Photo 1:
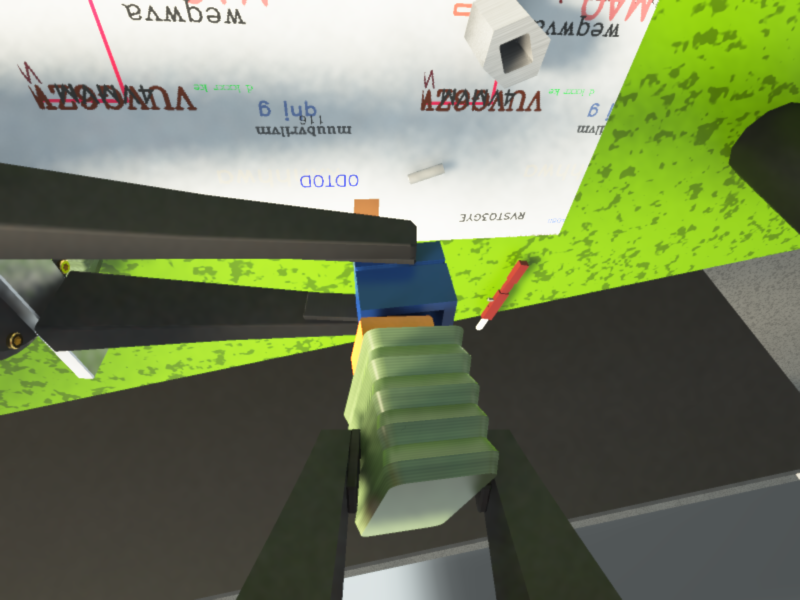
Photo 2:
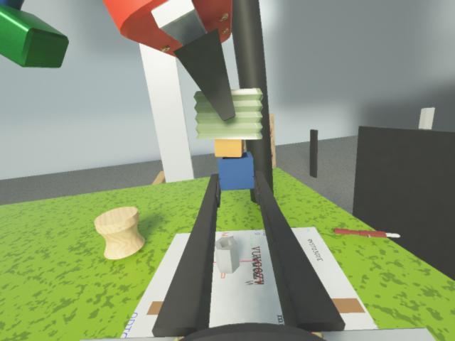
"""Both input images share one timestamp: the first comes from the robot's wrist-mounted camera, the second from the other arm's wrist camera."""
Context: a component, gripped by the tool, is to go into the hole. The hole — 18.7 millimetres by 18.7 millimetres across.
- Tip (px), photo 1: (389, 335)
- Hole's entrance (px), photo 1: (407, 334)
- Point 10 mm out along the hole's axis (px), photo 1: (413, 365)
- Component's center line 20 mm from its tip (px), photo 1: (402, 405)
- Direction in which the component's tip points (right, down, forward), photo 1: [-0.18, -0.80, 0.57]
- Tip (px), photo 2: (230, 154)
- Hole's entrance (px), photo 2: (235, 155)
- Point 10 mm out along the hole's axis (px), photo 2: (234, 142)
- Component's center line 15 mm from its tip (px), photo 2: (229, 134)
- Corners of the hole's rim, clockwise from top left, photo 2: (223, 154), (246, 152), (248, 157), (222, 159)
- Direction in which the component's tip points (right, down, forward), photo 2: [0.02, 0.97, 0.26]
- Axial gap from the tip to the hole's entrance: 0.22 cm
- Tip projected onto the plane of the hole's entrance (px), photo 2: (230, 157)
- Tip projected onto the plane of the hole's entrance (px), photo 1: (388, 328)

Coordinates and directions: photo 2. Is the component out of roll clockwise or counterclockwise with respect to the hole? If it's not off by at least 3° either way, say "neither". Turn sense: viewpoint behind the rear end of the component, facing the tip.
Clockwise

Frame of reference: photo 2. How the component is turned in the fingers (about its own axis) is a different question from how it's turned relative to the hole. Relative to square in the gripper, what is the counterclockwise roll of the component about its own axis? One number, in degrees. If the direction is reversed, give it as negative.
-10

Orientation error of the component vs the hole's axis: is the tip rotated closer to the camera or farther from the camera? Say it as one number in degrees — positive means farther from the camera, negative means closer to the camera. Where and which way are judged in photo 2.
-1

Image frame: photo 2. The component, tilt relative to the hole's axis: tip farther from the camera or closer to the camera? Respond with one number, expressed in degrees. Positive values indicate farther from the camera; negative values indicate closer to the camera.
-1

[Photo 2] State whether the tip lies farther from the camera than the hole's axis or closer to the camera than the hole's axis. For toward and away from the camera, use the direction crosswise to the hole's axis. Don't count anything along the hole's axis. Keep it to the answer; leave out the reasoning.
Closer
